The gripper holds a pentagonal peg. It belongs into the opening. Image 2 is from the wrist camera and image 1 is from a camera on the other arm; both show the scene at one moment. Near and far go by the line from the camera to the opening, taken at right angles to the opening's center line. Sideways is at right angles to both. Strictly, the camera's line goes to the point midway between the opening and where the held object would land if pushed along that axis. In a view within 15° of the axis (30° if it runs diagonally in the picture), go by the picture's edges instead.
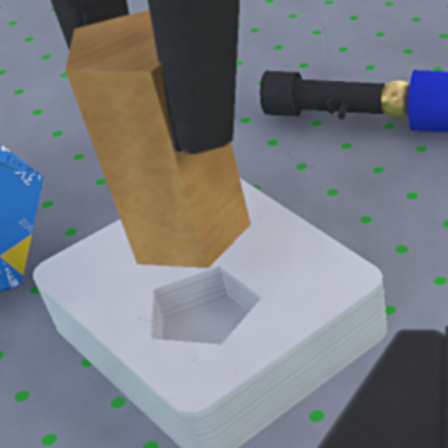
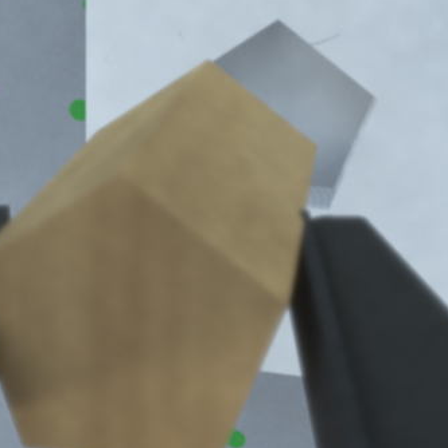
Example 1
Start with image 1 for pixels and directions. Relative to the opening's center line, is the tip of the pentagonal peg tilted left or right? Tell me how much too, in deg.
right, 0.9°
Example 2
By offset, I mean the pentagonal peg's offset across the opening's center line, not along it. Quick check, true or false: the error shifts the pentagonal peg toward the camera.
True
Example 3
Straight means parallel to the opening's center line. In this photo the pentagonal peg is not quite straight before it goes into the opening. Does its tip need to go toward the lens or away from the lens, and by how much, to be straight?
Away from the lens, 1.6°
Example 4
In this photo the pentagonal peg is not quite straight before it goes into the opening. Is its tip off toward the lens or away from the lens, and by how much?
Toward the lens, 1.6°
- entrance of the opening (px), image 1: [201, 306]
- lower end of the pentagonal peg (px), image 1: [189, 233]
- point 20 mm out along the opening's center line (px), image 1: [183, 244]
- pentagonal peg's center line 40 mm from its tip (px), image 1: [139, 71]
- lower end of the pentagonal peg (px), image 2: [204, 172]
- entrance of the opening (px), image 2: [272, 123]
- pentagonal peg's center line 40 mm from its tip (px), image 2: [134, 306]
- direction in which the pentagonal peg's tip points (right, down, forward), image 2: [0.22, -0.30, 0.93]
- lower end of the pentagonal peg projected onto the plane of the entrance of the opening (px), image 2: [237, 119]
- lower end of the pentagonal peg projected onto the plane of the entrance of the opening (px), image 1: [212, 316]
